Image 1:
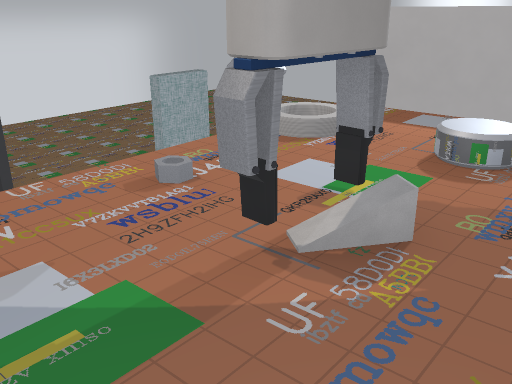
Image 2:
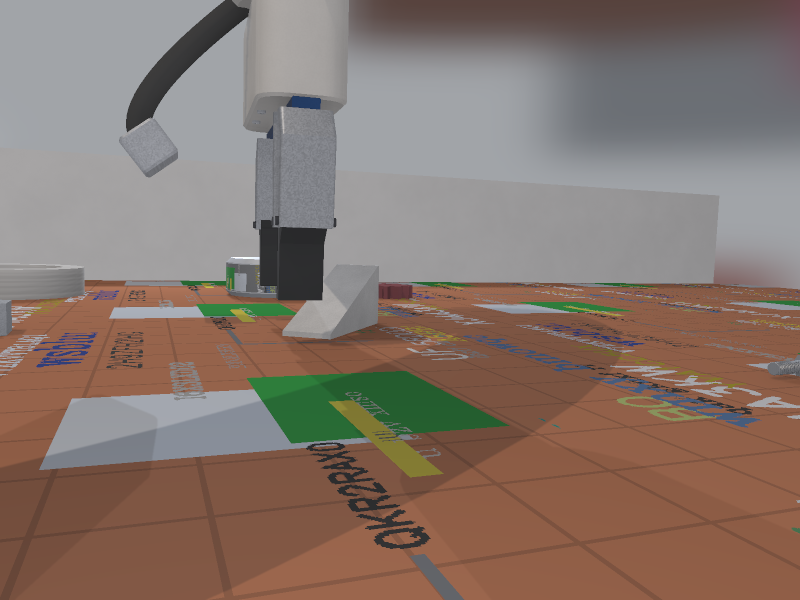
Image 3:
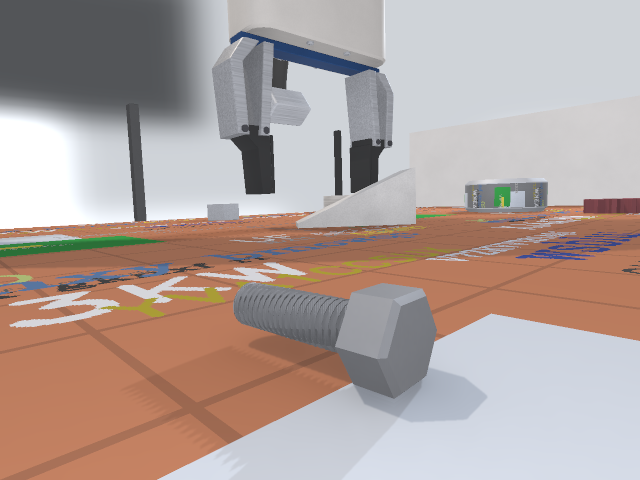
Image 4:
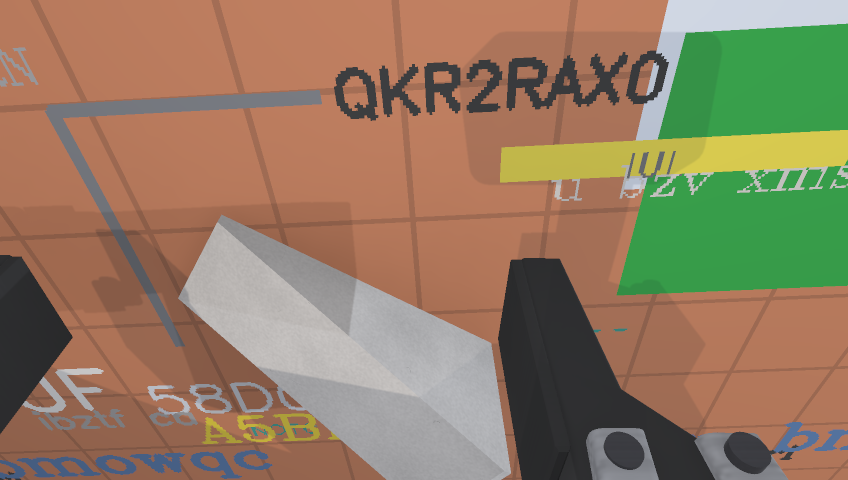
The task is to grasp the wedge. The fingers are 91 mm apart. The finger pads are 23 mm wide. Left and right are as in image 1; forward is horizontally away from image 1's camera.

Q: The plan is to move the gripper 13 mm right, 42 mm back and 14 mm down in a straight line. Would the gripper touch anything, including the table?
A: Yes
